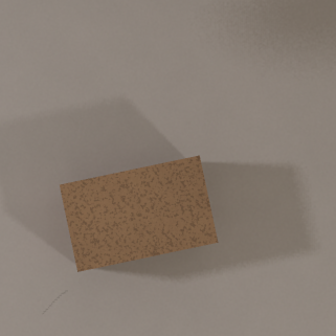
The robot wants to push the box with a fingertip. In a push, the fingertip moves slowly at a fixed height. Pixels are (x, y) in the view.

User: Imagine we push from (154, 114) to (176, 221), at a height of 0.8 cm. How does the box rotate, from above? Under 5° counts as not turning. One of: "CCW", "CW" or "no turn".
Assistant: CW
